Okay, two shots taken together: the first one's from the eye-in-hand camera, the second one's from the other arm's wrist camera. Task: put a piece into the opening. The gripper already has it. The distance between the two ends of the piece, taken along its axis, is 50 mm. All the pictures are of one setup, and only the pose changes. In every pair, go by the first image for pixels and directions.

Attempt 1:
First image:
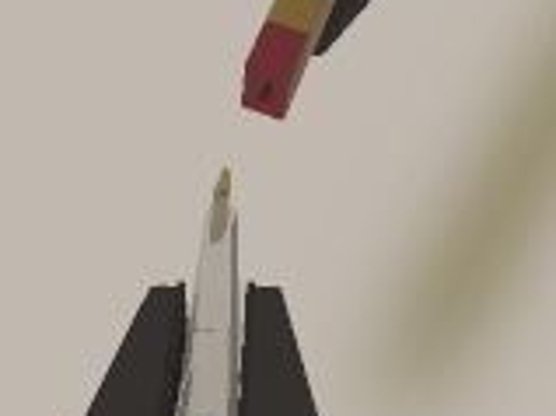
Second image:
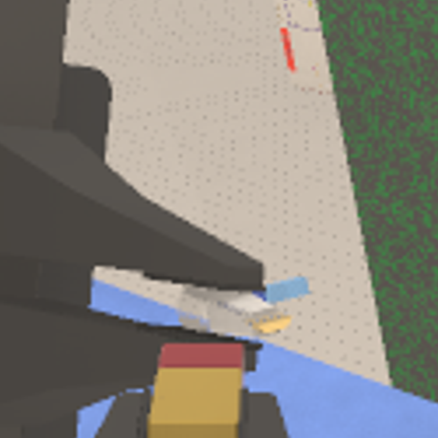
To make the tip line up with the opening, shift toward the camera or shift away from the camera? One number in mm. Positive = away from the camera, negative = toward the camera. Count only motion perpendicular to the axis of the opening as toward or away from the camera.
-10.3

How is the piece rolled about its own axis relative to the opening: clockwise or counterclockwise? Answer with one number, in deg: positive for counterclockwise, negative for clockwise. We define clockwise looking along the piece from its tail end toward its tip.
-10.5

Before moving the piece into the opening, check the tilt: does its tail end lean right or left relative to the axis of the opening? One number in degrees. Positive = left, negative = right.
-14.6
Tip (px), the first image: (223, 179)
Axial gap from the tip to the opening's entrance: 9.3 mm

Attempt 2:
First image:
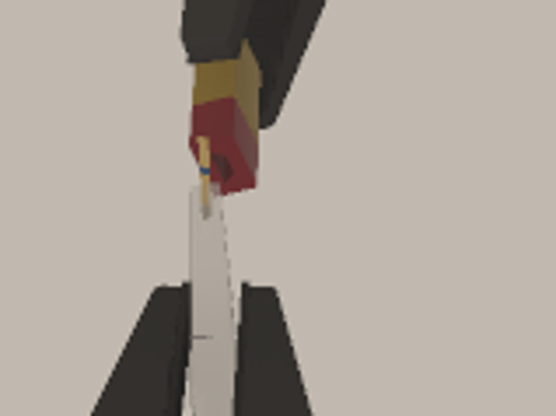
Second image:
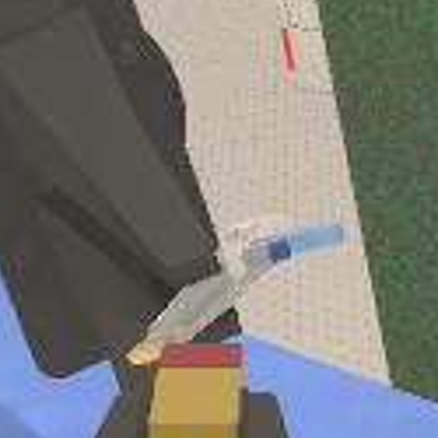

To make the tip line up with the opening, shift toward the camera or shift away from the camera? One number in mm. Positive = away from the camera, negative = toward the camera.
7.9

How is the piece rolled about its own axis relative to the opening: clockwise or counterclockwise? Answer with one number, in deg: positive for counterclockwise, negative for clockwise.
-18.4

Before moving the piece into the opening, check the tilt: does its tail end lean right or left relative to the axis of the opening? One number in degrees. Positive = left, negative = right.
-5.8
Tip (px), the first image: (203, 143)
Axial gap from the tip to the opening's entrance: 3.4 mm

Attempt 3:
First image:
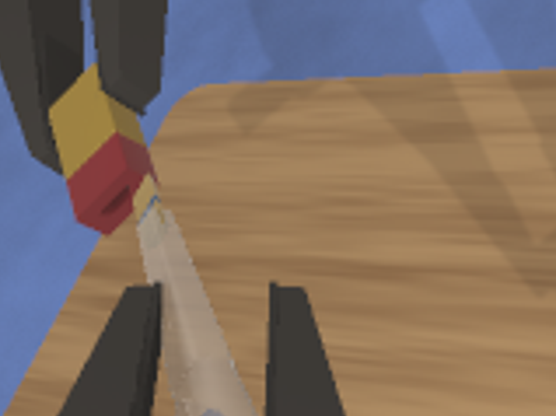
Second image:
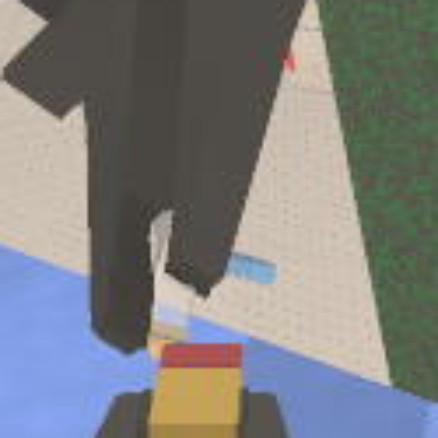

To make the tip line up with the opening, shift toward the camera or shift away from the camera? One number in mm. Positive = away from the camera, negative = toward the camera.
3.6

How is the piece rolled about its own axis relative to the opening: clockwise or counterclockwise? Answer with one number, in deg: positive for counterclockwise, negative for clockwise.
16.9

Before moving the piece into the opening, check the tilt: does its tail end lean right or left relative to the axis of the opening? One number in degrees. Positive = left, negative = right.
0.3
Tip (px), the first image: (144, 186)
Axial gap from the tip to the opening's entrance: 2.3 mm

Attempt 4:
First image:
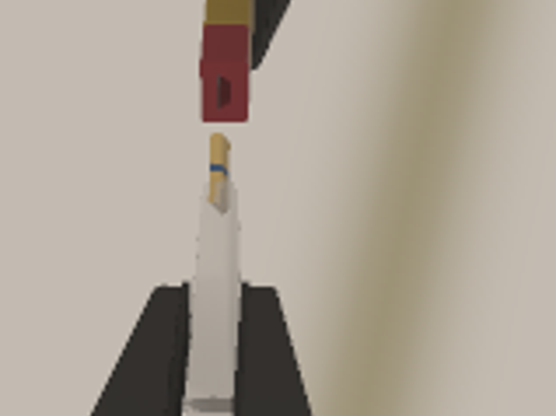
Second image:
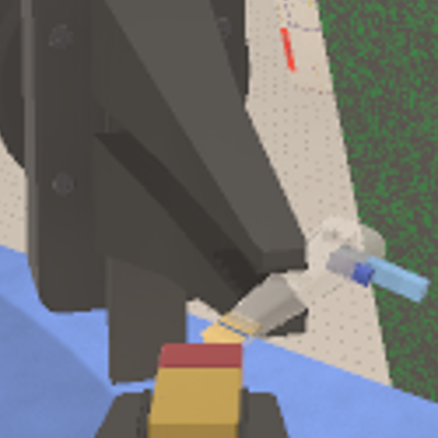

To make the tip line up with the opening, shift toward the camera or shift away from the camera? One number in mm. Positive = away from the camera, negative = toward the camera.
-1.5

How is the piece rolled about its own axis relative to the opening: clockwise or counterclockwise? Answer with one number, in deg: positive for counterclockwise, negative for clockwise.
15.3

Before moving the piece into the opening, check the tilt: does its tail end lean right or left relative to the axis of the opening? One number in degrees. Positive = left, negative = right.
-2.4
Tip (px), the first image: (221, 138)
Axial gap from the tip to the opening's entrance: 7.6 mm

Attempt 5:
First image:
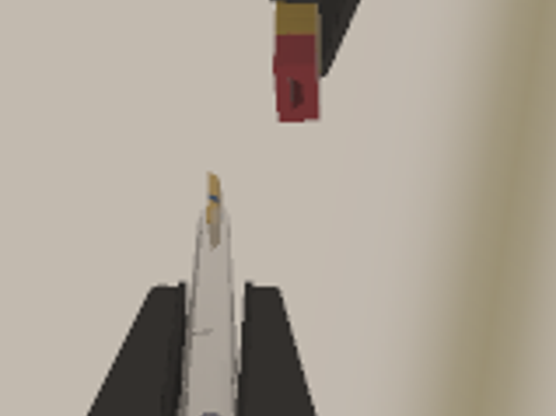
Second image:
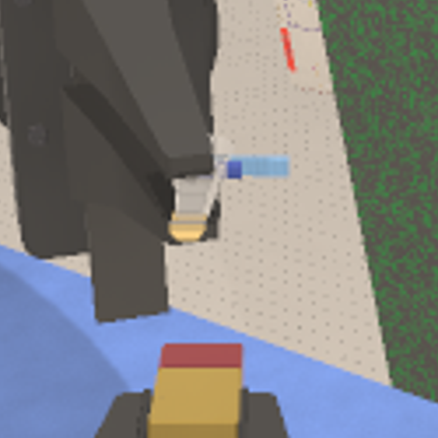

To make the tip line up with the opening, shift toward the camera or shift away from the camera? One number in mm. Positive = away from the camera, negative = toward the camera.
2.2

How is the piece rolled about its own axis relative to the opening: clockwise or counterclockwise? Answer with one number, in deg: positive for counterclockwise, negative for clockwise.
1.9

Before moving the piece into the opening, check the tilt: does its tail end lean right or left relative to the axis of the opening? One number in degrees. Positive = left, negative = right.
-2.2
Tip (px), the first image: (215, 185)
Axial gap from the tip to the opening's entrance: 23.2 mm

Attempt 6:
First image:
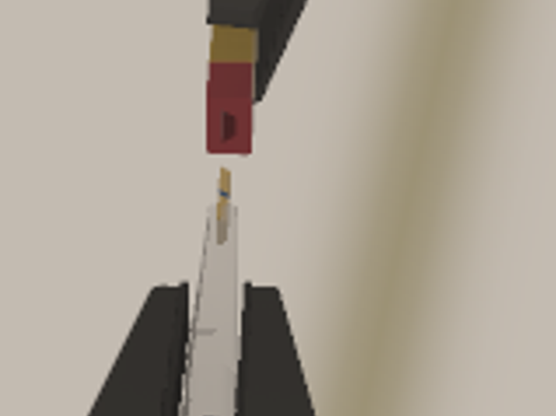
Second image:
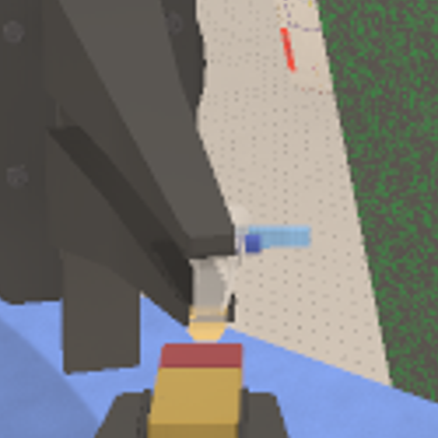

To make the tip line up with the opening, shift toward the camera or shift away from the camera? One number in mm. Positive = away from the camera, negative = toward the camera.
0.0

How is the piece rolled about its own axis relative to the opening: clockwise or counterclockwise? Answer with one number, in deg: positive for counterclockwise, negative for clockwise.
0.0

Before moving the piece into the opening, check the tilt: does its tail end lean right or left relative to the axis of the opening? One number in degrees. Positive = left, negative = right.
0.0
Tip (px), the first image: (225, 179)
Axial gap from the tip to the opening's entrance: 10.6 mm
